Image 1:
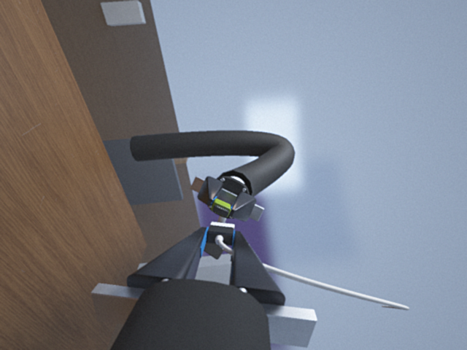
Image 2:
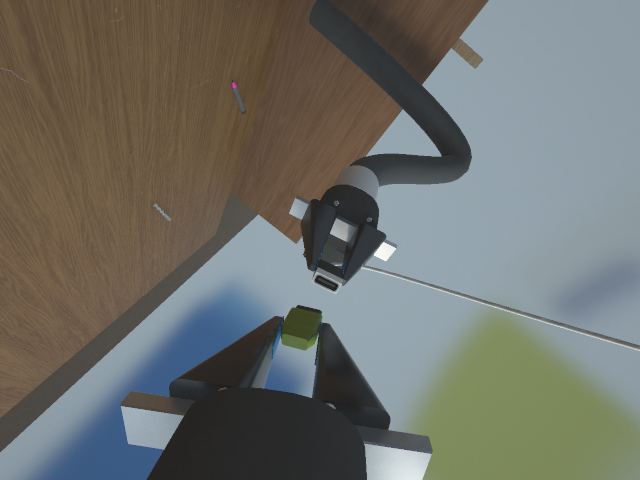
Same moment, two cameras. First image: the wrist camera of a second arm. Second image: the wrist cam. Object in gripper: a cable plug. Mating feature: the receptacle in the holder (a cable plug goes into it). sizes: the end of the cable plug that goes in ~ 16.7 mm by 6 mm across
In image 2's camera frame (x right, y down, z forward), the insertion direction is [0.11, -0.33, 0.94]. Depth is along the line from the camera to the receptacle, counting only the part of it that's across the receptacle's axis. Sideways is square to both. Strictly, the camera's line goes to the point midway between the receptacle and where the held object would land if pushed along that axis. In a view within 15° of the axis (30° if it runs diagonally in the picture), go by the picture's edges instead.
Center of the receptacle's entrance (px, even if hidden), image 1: (222, 228)
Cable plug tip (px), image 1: (220, 211)
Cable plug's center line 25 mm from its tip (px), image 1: (221, 204)
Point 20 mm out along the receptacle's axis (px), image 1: (224, 222)
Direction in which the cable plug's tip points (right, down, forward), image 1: [0.06, 0.12, -0.99]
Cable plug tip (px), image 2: (309, 311)
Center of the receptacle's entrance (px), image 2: (326, 283)
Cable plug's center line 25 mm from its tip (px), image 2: (296, 338)
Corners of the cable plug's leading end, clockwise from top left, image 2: (296, 304), (322, 310), (321, 318), (296, 312)
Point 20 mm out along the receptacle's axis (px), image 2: (323, 298)
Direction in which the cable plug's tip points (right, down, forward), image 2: [0.22, -0.34, 0.91]
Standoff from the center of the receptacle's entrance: 28.2 mm
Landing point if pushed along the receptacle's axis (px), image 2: (315, 288)
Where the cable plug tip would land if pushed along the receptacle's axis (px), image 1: (217, 219)

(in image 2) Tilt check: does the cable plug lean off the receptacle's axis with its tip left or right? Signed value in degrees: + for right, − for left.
6

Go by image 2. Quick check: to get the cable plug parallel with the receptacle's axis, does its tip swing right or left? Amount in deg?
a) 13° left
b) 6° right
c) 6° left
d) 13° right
c

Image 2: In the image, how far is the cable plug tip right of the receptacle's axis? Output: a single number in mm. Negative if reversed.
-7.0

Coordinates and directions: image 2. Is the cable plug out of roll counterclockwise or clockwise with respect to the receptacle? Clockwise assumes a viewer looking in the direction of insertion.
Counterclockwise

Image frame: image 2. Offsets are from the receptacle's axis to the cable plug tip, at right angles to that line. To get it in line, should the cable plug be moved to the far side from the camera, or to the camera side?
To the camera side, 6.3 mm.

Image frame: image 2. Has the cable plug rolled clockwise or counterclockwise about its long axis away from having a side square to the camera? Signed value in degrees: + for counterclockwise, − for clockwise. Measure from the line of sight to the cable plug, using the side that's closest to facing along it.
15
